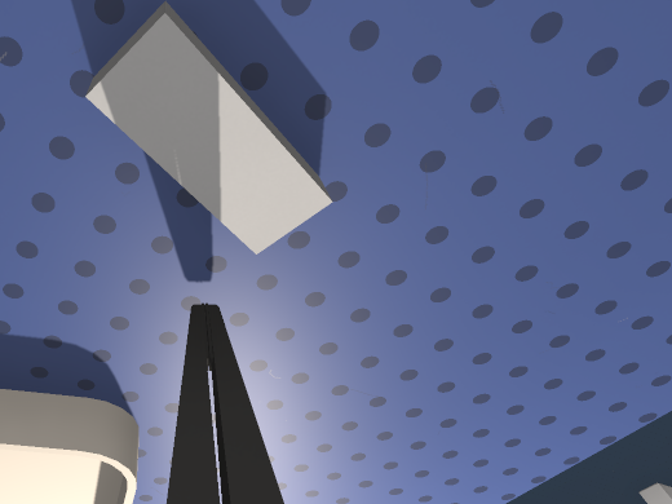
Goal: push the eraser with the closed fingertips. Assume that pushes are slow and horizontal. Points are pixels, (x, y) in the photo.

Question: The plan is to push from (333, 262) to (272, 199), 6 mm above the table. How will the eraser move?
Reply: It slides along with almost no turn.
